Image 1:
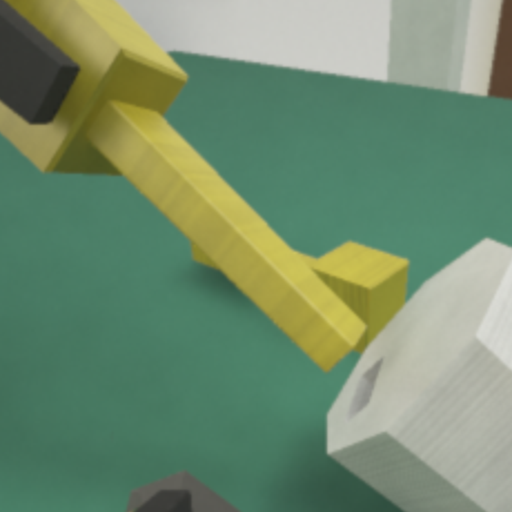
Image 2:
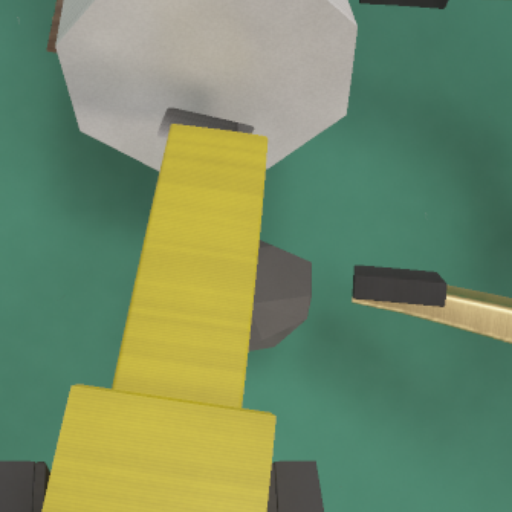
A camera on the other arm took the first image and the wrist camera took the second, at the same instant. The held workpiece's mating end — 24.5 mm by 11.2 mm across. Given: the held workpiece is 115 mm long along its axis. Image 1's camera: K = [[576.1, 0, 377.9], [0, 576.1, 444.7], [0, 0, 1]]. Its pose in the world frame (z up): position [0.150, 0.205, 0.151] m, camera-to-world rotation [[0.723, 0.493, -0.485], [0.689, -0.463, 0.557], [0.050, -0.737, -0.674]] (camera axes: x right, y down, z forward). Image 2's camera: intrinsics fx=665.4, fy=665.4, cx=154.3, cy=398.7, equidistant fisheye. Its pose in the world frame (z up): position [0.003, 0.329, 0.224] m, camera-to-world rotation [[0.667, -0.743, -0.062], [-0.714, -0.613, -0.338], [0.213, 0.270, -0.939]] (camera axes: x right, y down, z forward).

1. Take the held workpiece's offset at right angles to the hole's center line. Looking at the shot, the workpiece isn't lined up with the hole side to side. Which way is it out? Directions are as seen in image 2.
Right
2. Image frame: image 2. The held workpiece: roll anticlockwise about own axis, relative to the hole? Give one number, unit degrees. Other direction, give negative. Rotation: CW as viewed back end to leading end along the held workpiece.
16
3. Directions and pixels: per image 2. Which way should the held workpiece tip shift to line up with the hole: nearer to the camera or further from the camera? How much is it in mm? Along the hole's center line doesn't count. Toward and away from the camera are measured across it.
Further, 6.6 mm
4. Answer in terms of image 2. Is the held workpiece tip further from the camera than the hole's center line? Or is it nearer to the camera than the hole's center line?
Nearer
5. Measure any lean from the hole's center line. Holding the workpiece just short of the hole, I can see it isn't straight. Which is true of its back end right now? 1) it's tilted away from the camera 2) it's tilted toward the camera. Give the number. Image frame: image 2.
2
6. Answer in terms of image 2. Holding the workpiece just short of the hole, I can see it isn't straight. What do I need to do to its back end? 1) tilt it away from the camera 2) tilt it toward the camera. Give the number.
1
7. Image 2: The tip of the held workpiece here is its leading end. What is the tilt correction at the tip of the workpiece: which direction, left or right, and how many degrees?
Left, 9°
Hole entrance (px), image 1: (364, 389)
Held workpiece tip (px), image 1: (348, 349)
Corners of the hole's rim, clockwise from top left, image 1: (360, 376), (384, 355), (368, 404), (343, 425)
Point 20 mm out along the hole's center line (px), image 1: (311, 346)
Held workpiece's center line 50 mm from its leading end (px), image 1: (212, 214)
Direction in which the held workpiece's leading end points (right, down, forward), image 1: [0.70, 0.68, 0.21]
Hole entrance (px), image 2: (205, 131)
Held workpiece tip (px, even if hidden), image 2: (217, 144)
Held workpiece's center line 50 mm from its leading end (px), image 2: (192, 304)
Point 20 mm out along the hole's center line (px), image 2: (209, 184)
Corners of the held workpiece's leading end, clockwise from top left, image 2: (172, 123), (266, 136), (261, 165), (171, 153)
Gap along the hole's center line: 12.2 mm
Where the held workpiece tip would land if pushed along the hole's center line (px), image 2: (215, 112)
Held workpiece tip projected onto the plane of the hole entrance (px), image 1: (380, 376)
